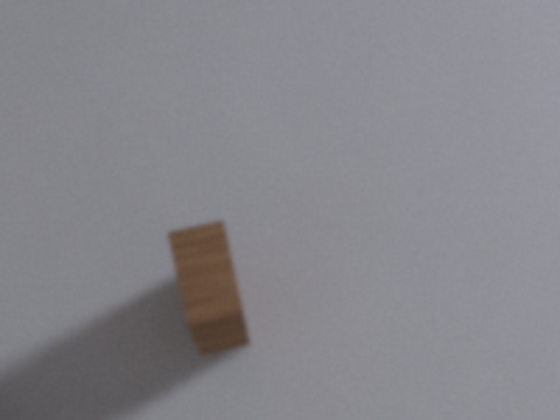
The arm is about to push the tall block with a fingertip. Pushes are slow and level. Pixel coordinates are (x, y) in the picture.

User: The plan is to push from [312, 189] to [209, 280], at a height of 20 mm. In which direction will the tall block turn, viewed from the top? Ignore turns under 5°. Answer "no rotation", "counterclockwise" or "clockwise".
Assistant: counterclockwise
